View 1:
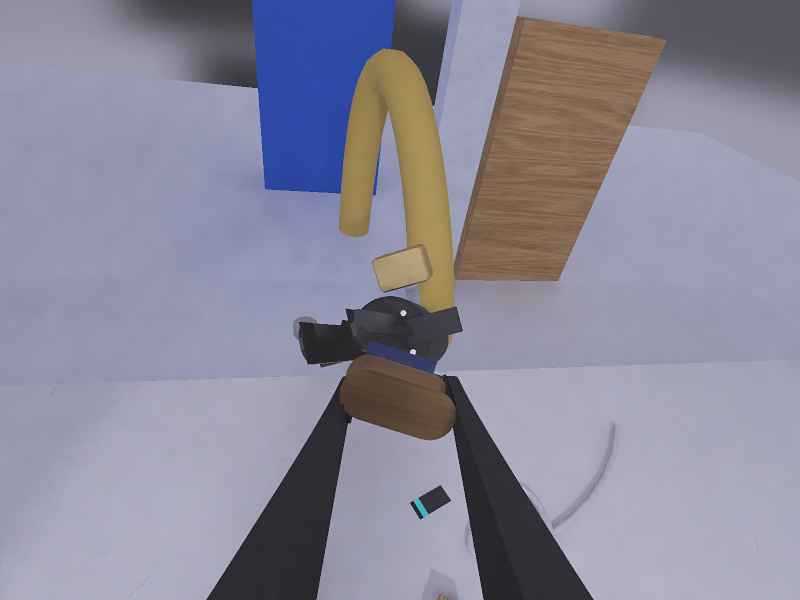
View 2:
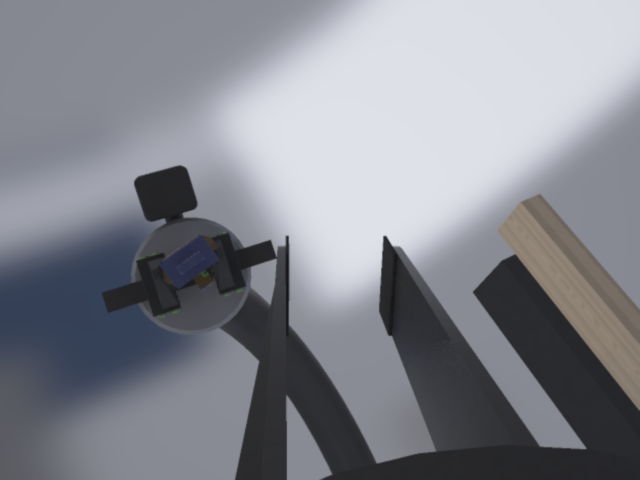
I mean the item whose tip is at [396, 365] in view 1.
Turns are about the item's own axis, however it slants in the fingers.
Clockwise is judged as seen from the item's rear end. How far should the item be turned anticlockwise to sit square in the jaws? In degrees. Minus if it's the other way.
+18
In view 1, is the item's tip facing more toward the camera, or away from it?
Away
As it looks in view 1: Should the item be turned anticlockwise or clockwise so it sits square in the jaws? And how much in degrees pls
Anticlockwise, 18 degrees
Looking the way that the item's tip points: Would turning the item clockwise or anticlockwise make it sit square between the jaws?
Anticlockwise
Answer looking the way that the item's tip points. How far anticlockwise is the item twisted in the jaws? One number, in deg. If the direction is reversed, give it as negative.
-18
